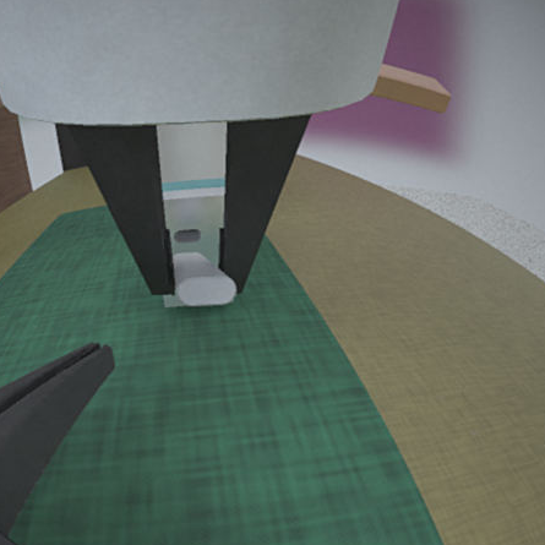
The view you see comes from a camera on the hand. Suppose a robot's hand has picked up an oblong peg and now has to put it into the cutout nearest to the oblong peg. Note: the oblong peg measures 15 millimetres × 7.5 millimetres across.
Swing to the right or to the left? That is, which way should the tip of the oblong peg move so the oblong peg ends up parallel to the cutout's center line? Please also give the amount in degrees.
3 deg right

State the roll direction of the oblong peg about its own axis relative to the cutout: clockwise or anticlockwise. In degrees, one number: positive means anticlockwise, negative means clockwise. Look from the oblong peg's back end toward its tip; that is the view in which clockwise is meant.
-3

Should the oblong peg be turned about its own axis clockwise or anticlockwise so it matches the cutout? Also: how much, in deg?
3 deg anticlockwise

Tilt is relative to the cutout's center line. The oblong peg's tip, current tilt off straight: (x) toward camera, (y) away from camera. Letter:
y

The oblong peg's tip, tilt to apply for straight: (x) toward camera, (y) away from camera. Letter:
x
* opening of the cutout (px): x=187, y=236
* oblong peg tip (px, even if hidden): x=187, y=260
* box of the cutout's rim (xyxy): [173, 229, 201, 243]
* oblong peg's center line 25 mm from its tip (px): x=191, y=265
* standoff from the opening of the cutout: 39 mm
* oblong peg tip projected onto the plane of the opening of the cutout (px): x=187, y=236
